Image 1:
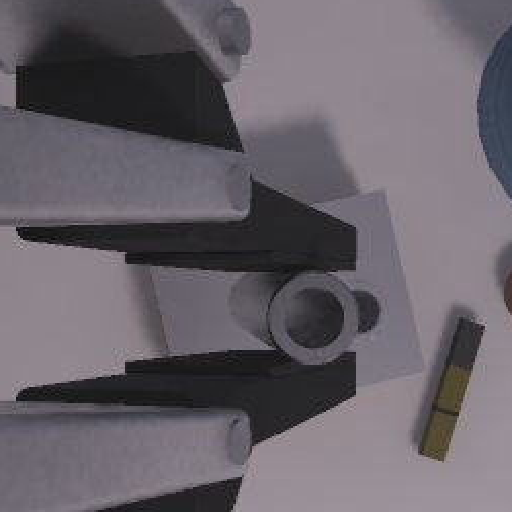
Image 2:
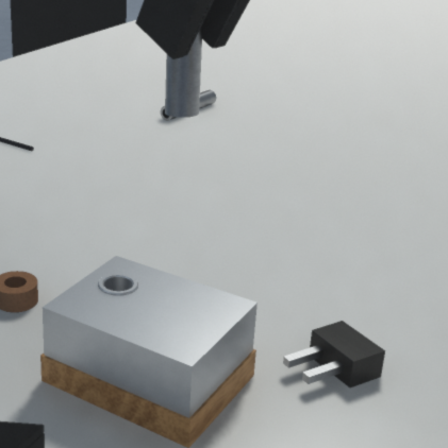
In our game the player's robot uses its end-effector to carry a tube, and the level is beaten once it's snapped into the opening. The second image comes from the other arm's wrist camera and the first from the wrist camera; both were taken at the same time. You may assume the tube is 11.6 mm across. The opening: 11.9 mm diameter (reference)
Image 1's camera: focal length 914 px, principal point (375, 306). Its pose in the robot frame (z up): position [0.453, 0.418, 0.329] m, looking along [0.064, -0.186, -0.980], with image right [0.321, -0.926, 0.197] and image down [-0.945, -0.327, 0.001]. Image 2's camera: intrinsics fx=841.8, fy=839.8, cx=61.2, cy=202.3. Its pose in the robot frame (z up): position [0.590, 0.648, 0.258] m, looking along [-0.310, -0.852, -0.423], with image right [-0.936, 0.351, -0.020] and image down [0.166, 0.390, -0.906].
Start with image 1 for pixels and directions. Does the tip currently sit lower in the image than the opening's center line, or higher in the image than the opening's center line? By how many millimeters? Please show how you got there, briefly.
Tip at (260, 302), opening at (359, 311)
Gap along the axis ≈ 82.5 mm
Pushed straight in, it lands at (237, 303)
Its miss has a component of 8.0 px up in the image
Scale that way ≈ 3.68 px/mm
Offset = 8.0 / 3.68 = 2.2 mm
=> 2.2 mm higher
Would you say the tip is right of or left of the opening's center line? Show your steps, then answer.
Tip at (260, 302), opening at (359, 311)
Gap along the axis ≈ 82.5 mm
Pushed straight in, it lands at (237, 303)
Its miss has a component of 121.1 px left
Scale that way ≈ 3.66 px/mm
Offset = 121.1 / 3.66 = 33.1 mm
=> left
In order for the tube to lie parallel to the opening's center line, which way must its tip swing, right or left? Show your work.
Tip at (260, 302)
50 mm back along its center line: (307, 316)
If it were straight, that would be at (290, 300)
The difference has a component of 17.8 px right
At about 7.87 px/mm, that's 17.8 / 7.87 = 2.3 mm
Its rear end leans asin(2.3 / 50) = 3° that way, so its tip points left
=> right
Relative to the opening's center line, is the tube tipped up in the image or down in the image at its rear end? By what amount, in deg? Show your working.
Tip at (260, 302)
50 mm back along its center line: (307, 316)
If it were straight, that would be at (290, 300)
The difference has a component of 15.4 px down in the image
At about 7.9 px/mm, that's 15.4 / 7.9 = 1.9 mm
Its rear end leans asin(1.9 / 50) = 2° that way, so its tip points up in the image
=> 2 deg down
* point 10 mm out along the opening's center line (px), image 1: (365, 311)
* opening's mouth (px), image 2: (118, 283)
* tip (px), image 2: (181, 112)
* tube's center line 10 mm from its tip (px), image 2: (182, 84)
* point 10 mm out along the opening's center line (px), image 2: (118, 261)
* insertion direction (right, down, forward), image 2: [0.02, 0.91, 0.42]
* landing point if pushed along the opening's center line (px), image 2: (173, 317)
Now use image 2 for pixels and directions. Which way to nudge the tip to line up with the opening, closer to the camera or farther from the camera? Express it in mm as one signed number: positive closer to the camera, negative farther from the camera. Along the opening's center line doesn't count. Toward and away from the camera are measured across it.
-24.7
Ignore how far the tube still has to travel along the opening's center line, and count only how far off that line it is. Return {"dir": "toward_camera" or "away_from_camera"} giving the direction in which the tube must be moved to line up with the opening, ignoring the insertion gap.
{"dir": "away_from_camera"}
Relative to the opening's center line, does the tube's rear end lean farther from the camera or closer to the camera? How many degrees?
3 deg farther
